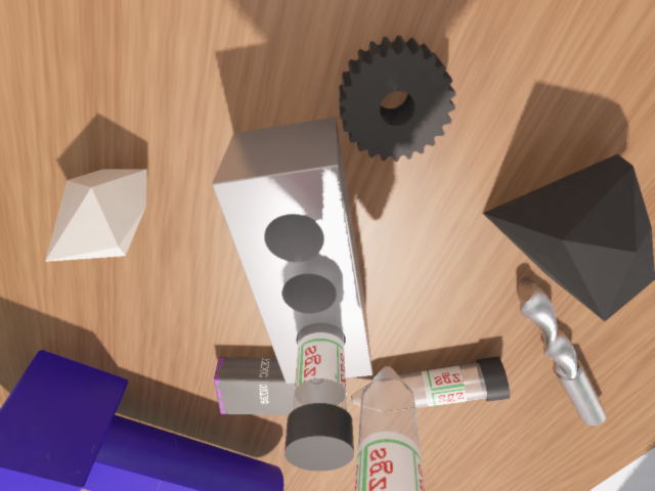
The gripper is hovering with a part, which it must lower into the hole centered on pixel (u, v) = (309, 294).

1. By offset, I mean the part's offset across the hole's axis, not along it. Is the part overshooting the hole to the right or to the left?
right
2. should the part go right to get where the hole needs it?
no
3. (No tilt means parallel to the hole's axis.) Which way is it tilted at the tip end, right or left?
right
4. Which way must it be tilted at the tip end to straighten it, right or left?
left
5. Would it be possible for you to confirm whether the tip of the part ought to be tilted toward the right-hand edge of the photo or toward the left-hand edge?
It ought to be tilted toward the left-hand edge.
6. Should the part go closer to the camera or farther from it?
Closer
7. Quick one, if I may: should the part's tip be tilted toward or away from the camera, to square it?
Toward
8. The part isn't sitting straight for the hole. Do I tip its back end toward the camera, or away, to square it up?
Away
